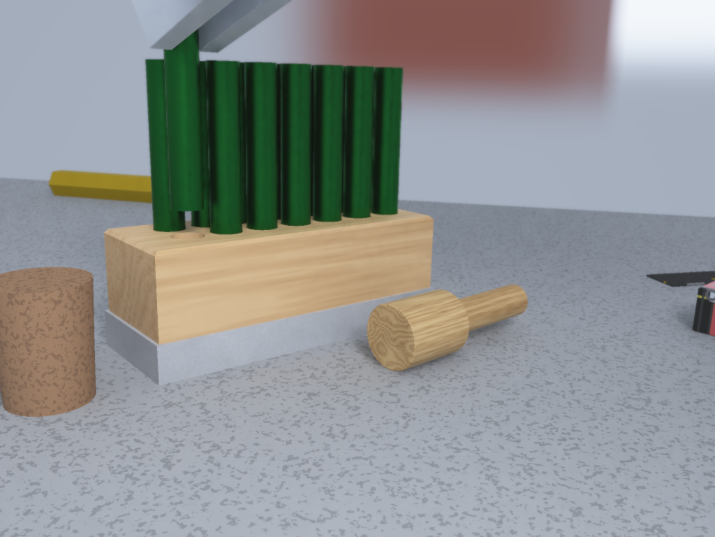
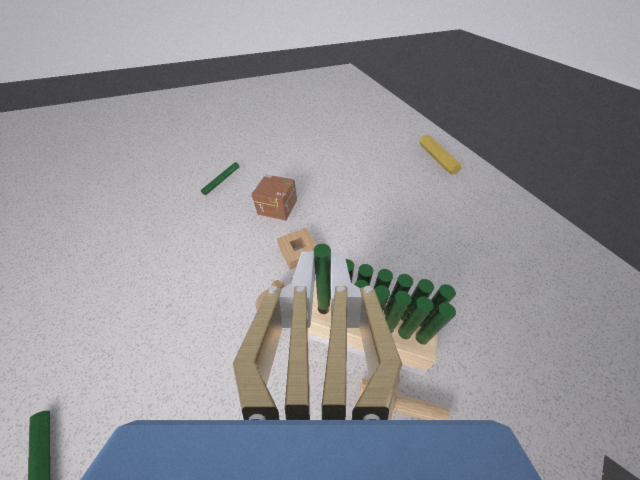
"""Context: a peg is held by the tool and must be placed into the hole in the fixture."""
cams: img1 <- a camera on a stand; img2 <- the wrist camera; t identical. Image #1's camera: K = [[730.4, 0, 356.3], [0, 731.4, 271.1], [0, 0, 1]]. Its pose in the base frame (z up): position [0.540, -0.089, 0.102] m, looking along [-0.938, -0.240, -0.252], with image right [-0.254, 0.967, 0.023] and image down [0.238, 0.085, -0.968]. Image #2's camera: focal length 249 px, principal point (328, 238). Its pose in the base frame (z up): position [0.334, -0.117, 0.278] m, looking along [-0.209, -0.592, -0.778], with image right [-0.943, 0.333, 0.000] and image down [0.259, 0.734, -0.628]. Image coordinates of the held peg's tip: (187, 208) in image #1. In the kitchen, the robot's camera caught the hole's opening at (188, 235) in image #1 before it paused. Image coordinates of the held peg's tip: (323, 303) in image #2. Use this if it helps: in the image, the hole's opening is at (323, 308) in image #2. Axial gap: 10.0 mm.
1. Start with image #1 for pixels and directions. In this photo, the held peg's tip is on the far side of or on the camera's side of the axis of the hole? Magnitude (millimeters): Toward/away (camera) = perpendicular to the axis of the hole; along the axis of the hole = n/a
0.2 mm to the far side
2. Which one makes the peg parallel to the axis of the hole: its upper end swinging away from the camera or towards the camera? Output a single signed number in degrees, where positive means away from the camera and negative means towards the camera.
0
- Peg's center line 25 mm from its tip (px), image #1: (184, 137)
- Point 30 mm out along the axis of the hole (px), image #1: (185, 152)
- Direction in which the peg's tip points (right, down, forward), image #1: [-0.02, 0.97, 0.25]
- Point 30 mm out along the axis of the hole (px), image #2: (323, 294)
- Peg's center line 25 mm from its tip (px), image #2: (323, 291)
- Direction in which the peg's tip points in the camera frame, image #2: [0.00, 0.63, 0.78]
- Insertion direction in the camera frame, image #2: [0.00, 0.63, 0.78]
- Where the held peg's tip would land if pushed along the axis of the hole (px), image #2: (323, 308)
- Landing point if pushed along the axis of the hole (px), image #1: (188, 235)
